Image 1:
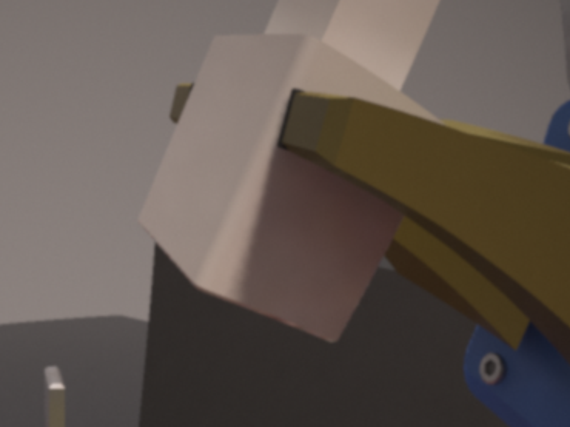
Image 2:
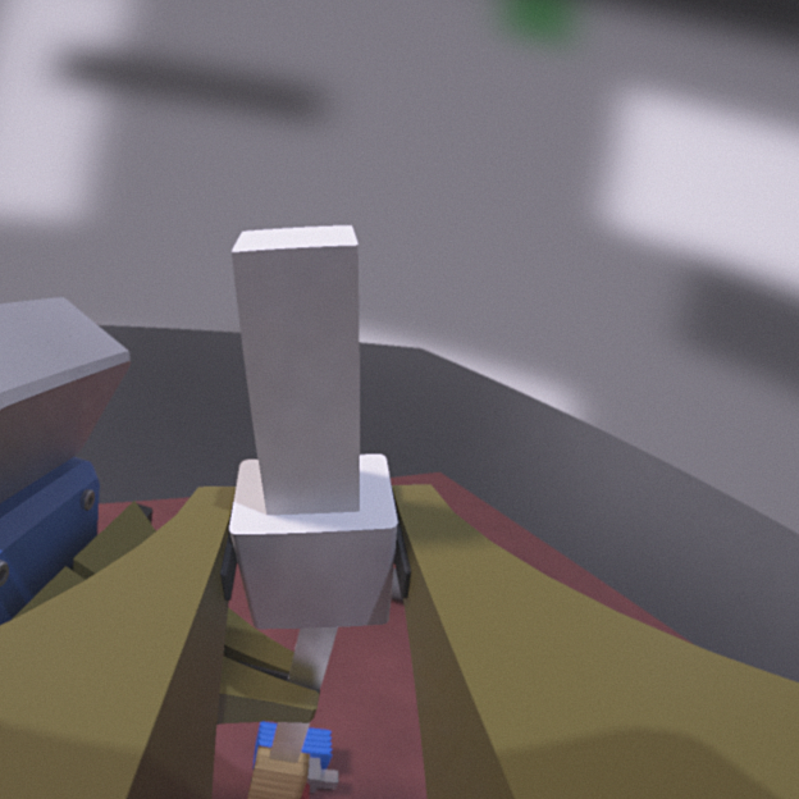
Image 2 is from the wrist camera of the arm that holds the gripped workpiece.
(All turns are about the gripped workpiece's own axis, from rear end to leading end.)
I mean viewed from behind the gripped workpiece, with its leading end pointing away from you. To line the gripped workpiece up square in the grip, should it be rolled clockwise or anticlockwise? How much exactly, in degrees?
0.0°
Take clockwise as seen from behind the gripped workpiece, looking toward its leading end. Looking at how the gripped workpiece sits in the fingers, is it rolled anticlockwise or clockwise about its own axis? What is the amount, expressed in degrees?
0.0°
